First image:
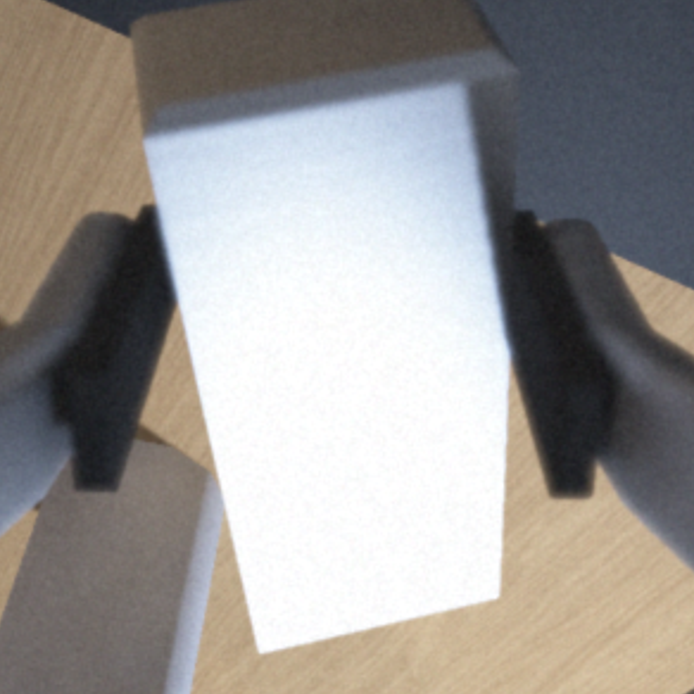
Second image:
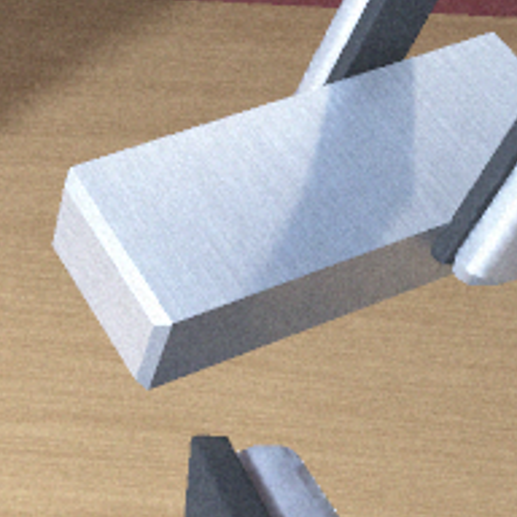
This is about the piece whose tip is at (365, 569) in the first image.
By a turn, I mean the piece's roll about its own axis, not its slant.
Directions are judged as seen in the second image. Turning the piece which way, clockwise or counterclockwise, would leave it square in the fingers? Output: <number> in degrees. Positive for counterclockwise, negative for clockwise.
+12

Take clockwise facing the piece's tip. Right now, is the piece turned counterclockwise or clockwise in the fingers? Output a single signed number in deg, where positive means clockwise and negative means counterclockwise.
+12
